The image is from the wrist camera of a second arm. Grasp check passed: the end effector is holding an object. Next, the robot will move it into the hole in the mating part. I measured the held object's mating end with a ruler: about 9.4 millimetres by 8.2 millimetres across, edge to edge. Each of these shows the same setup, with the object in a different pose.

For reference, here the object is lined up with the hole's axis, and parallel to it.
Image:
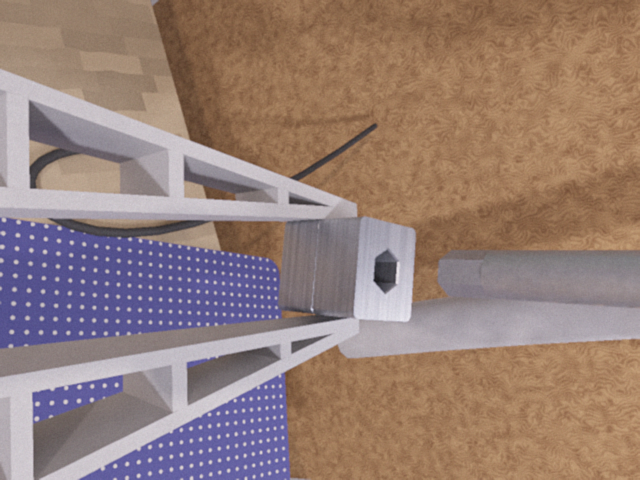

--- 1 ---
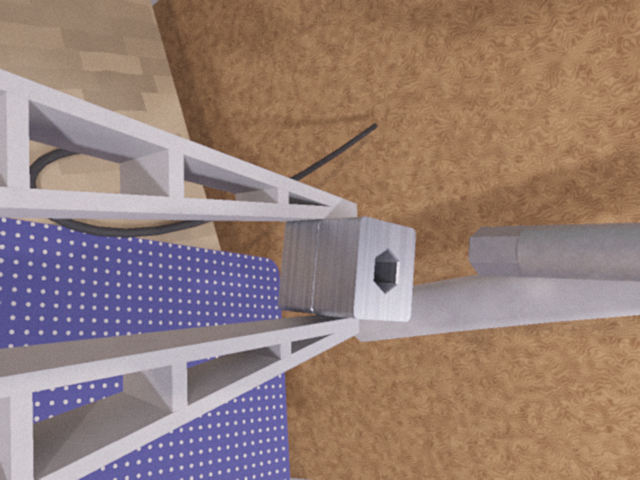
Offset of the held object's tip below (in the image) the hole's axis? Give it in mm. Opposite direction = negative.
-4.4
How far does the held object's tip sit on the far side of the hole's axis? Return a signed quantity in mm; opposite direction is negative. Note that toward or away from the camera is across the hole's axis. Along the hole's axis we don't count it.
-2.2
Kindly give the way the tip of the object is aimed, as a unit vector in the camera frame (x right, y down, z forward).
[-0.73, 0.01, 0.69]
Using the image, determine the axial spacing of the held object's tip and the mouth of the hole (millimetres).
23.5 mm
